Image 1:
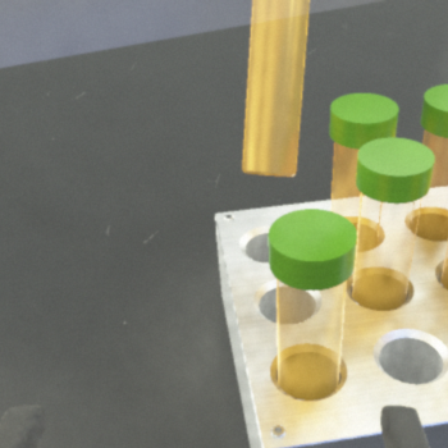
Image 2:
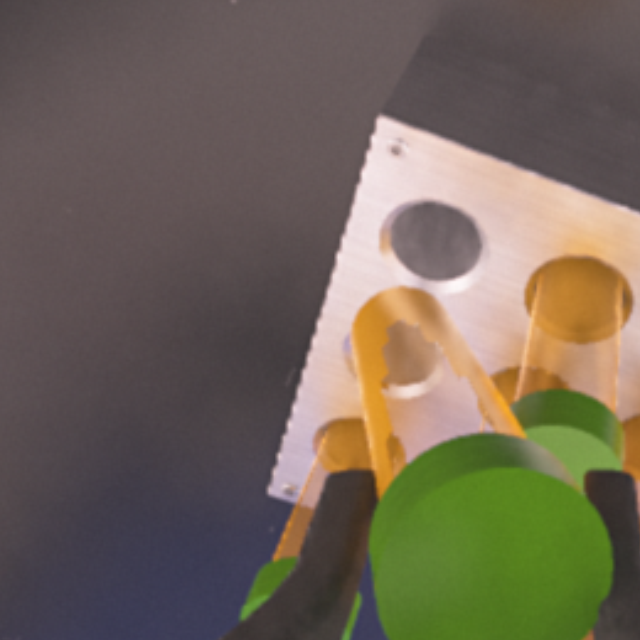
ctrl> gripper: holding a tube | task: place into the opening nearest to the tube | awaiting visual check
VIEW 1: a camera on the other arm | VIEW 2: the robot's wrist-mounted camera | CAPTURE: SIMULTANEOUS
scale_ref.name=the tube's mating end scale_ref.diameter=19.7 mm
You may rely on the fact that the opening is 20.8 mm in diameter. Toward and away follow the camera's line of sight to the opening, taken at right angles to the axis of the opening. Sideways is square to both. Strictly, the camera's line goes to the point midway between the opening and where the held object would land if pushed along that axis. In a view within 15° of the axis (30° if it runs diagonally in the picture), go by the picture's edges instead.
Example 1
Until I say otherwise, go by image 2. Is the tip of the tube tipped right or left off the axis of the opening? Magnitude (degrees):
left, 10 degrees
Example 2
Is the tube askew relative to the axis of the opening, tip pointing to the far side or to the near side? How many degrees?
far side, 28 degrees
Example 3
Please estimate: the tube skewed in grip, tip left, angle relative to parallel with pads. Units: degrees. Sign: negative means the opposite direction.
14
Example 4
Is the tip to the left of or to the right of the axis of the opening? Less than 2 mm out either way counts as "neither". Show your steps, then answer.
Tip at (402, 334), opening at (433, 247)
Gap along the axis ≈ 31.8 mm
Pushed straight in, it lands at (433, 247)
Its miss has a component of 0.1 px left
Scale that way ≈ 4.57 px/mm
Offset = 0.1 / 4.57 = 0.0 mm
Final answer: neither
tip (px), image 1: (268, 174)
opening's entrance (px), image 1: (270, 243)
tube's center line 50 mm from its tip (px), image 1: (279, 30)
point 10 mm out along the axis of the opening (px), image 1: (270, 223)
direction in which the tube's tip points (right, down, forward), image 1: [-0.07, 0.98, 0.21]
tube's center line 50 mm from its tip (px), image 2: (435, 419)
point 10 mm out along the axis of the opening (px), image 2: (424, 272)
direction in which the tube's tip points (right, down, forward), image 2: [-0.25, -0.21, 0.94]
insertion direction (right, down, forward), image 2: [0.09, -0.57, 0.81]
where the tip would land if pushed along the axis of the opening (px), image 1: (270, 243)
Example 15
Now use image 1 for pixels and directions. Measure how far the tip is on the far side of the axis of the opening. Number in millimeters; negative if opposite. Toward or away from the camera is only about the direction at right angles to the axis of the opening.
0.0
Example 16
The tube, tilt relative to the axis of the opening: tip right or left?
left
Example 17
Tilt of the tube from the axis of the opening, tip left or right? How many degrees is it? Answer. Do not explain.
left, 5 degrees
